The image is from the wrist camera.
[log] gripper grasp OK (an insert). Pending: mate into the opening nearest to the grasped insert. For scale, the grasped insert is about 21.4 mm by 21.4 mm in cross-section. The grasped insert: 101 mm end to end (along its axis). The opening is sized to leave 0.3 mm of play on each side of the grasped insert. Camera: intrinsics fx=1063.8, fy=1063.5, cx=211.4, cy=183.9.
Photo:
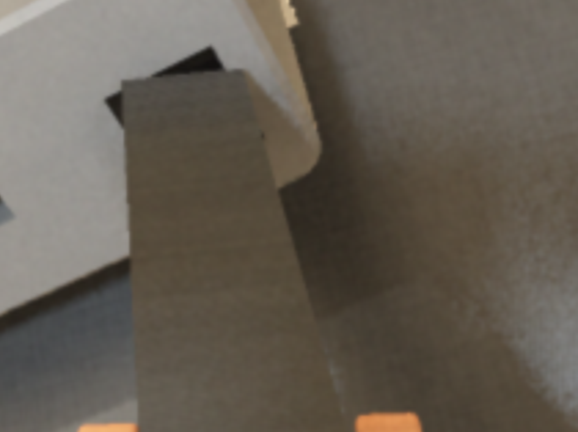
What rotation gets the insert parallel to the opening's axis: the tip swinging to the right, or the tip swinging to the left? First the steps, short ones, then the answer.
Tip at (186, 128)
50 mm back along its center line: (212, 292)
If it were straight, that would be at (203, 310)
The difference has a component of 10.9 px to the right
At about 7.1 px/mm, that's 10.9 / 7.1 = 1.5 mm
Its tail end leans asin(1.5 / 50) = 2° that way, so its tip points to the left
Answer: Right

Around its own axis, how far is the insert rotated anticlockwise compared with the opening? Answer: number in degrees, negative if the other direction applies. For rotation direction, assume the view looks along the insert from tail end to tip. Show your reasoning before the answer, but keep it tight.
Across its tip, its midline runs from (127, 134) to (245, 122)
Matched to the opening, that would run from (135, 154) to (239, 101)
So it's rolled about 24° clockwise
Answer: -24

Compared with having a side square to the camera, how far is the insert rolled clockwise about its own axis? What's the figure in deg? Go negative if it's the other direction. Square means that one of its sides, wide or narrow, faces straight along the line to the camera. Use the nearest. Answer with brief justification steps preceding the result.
Across its tip, its midline runs from (127, 134) to (245, 122)
Square to the camera, that would run from (128, 137) to (245, 118)
So it's rolled about 4° clockwise
Answer: 4

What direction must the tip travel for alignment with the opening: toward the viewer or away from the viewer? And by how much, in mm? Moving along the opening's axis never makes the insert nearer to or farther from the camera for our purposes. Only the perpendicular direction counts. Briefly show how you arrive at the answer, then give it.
Tip at (186, 128), opening at (185, 119)
Gap along the axis ≈ 3.1 mm
Pushed straight in, it lands at (185, 119)
Its miss has a component of 0.5 px away from the viewer
Scale that way ≈ 4.71 px/mm
Offset = 0.5 / 4.71 = 0.1 mm
Answer: 0.1 mm toward

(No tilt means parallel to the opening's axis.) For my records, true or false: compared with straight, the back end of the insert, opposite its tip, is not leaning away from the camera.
True
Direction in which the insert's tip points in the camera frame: [-0.09, -0.50, 0.86]
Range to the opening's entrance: 19.5 cm
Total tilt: 4°
